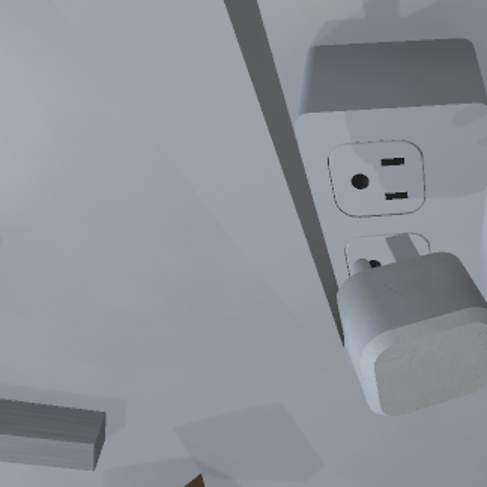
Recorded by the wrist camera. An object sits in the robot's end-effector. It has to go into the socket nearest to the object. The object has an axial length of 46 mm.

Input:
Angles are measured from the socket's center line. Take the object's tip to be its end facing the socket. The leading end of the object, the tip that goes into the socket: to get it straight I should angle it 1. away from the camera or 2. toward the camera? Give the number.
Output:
2

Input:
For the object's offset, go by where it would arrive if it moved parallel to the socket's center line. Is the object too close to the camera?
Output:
No.

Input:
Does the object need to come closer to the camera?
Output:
Yes.

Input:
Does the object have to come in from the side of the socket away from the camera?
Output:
Yes

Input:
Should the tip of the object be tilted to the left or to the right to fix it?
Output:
The tip should be tilted to the right.

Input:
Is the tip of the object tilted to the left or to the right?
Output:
The tip is tilted to the left.
